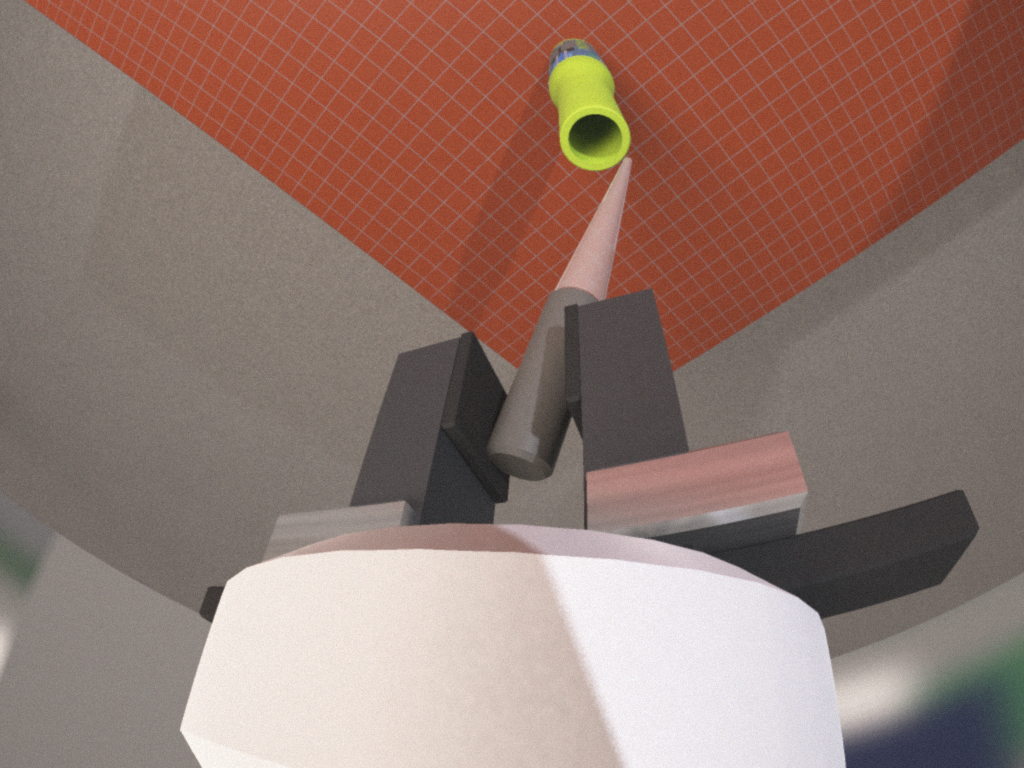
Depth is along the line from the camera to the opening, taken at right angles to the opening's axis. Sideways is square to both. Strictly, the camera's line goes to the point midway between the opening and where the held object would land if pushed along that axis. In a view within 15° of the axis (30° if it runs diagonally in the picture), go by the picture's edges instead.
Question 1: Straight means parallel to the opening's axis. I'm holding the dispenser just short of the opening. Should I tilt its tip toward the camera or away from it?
Away from the camera.
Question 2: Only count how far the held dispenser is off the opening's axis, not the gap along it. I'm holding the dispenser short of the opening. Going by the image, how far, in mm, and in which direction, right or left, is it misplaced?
7 mm, right
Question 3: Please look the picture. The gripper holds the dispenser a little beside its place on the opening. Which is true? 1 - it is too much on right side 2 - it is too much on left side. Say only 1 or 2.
1
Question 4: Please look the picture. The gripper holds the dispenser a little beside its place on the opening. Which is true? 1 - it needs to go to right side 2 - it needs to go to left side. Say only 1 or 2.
2
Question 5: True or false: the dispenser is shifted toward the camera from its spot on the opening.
False
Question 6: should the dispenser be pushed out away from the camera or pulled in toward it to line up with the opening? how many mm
pulled in toward the camera, 7 mm
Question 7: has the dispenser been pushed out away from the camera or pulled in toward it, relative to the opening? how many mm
pushed out away from the camera, 7 mm
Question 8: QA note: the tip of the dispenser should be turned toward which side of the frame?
Left
